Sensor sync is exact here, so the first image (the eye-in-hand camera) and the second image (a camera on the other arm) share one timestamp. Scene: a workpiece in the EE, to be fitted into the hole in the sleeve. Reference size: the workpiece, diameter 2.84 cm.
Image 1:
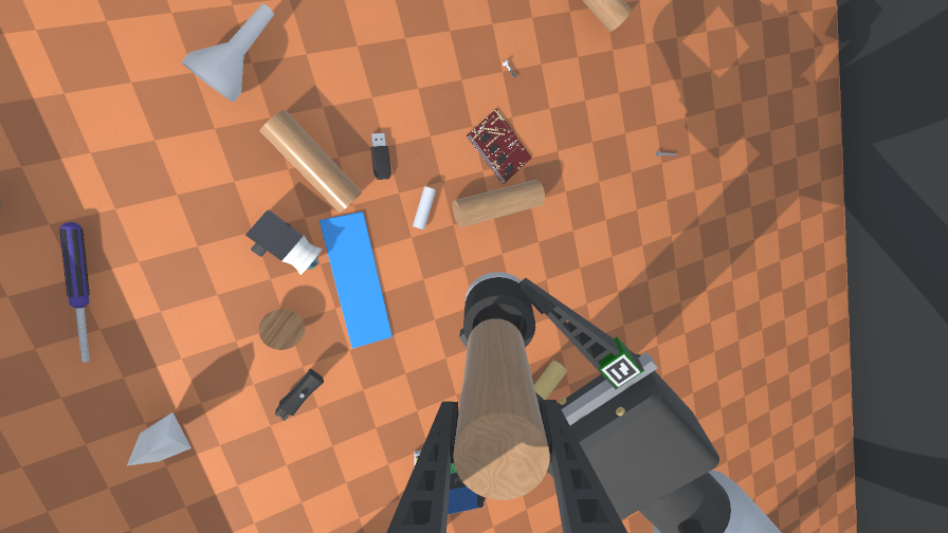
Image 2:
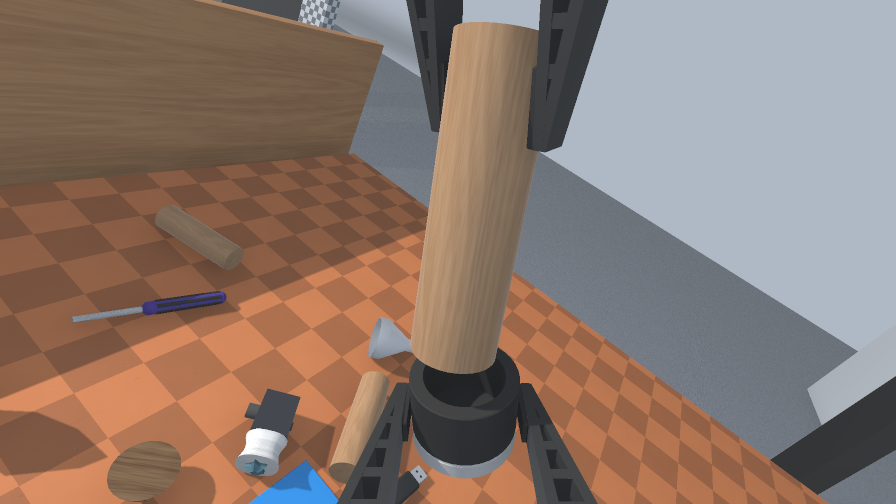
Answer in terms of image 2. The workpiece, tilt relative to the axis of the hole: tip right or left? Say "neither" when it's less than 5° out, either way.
Left
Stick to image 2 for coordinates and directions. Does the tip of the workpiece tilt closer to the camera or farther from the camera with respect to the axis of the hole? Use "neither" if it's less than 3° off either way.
Closer
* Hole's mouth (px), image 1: [499, 327]
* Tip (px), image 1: [495, 345]
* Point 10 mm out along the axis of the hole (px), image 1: [500, 338]
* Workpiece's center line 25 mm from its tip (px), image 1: [496, 365]
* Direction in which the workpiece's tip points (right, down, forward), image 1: [0.03, -0.18, 0.98]
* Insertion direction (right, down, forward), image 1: [0.02, -0.41, 0.91]
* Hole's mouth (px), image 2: [464, 374]
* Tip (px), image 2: [453, 348]
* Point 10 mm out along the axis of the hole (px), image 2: [464, 351]
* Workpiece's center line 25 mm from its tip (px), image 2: [465, 278]
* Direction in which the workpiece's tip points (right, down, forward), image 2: [-0.15, 0.94, 0.29]
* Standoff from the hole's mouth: 12 mm
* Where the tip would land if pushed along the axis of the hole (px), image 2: [453, 375]
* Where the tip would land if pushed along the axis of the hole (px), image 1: [494, 332]
